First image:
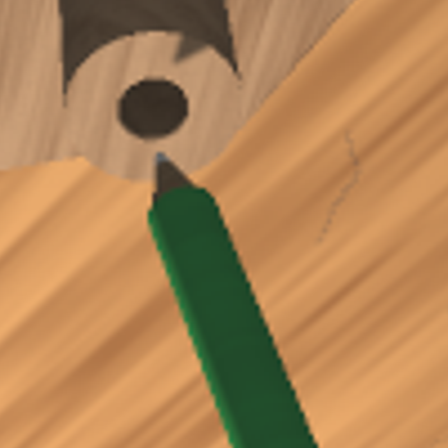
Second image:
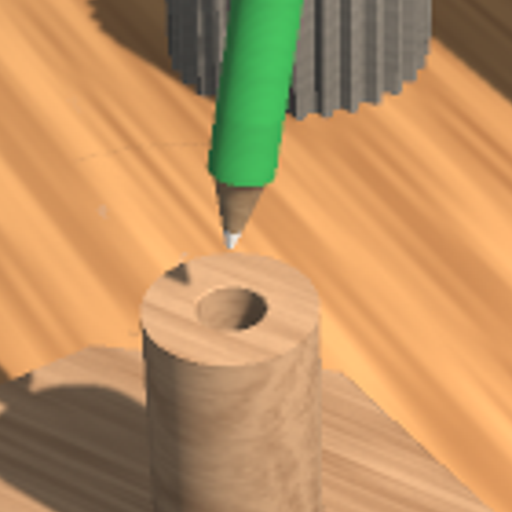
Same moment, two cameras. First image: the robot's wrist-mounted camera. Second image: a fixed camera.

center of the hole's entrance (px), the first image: (153, 109)
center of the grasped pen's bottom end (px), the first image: (158, 154)
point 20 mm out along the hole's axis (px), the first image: (165, 222)
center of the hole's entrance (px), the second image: (230, 307)
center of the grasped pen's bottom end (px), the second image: (229, 247)
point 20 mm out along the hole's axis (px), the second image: (225, 157)
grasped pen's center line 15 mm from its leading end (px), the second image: (248, 122)
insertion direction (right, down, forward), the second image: [-0.01, 0.85, 0.53]
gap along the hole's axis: 8.1 mm
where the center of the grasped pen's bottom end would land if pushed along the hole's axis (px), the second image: (232, 307)
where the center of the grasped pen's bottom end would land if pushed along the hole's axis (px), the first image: (154, 110)
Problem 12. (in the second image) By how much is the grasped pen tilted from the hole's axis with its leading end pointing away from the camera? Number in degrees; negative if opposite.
-8
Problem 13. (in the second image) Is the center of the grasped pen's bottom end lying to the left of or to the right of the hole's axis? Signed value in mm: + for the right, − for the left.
+0.1
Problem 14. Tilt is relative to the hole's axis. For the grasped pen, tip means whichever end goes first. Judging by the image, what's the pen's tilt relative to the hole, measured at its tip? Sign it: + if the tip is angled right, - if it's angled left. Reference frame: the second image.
-9°
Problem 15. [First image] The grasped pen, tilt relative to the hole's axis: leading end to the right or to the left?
left
